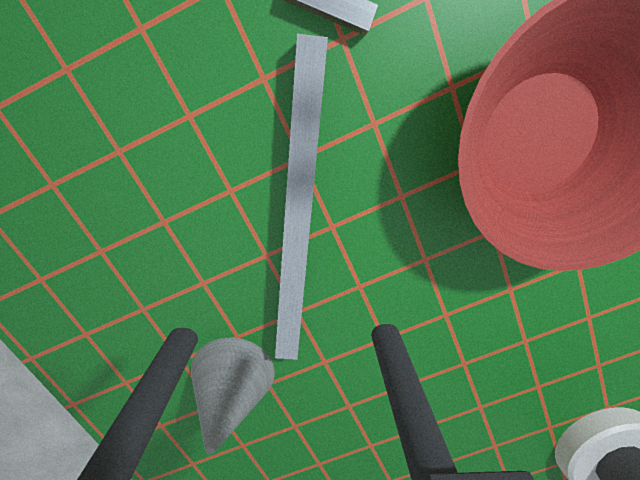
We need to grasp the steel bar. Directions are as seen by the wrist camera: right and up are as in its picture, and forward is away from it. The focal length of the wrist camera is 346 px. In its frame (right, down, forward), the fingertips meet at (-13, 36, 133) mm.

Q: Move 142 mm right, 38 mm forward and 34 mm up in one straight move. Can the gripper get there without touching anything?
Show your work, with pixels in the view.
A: Path of the gripper's tip: (285, 334) to (579, 245)
Height above the table: 117 mm to 74 mm
Nothing is in the way.
Answer: Yes.

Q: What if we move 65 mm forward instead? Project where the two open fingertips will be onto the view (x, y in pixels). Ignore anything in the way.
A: (238, 304) and (354, 302)

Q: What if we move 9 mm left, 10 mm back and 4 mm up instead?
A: (164, 333) and (350, 330)

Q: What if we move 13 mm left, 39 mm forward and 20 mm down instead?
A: (199, 356) and (333, 353)

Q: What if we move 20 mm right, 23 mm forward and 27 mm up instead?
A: (262, 263) and (408, 261)

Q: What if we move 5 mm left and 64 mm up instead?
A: (184, 170) and (356, 169)

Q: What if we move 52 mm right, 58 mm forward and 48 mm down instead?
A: (330, 394) and (448, 391)

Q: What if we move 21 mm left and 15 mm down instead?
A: (143, 375) and (316, 371)

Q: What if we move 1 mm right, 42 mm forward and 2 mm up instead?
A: (229, 308) and (359, 306)
